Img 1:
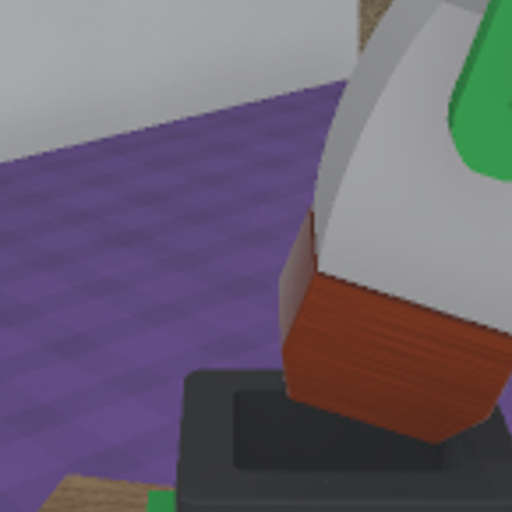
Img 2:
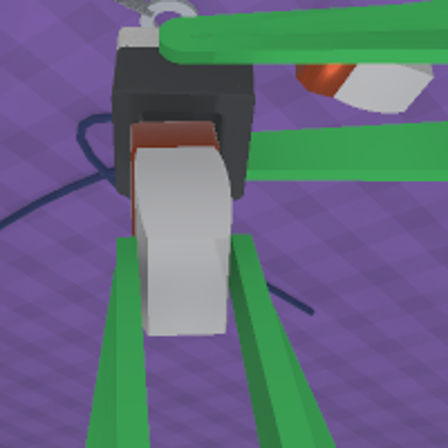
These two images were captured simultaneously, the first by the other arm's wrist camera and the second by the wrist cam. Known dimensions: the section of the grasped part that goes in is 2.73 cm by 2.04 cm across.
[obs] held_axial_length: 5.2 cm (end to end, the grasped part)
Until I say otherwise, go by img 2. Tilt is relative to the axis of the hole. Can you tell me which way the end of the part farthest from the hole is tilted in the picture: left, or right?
Right
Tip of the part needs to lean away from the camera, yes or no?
No
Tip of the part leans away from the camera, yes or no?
Yes
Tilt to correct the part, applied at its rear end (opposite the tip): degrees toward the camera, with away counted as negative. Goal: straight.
-20°
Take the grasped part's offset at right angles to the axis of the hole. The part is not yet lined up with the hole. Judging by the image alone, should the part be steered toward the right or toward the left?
Toward the right
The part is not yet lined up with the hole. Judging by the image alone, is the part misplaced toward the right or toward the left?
Toward the left
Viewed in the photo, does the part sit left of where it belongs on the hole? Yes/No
Yes
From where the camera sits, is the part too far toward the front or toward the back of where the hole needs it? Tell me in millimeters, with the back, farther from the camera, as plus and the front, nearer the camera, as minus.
-2.0 mm
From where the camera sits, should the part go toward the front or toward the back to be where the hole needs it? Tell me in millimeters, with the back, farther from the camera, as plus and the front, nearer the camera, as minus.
+2.0 mm
